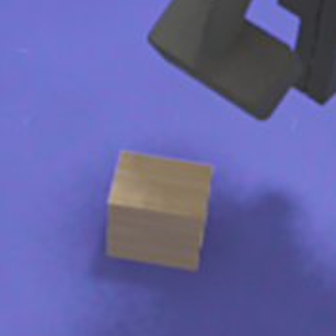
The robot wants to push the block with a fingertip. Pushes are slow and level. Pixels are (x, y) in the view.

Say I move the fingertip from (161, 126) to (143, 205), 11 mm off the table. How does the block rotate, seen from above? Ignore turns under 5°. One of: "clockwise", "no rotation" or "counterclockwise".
counterclockwise
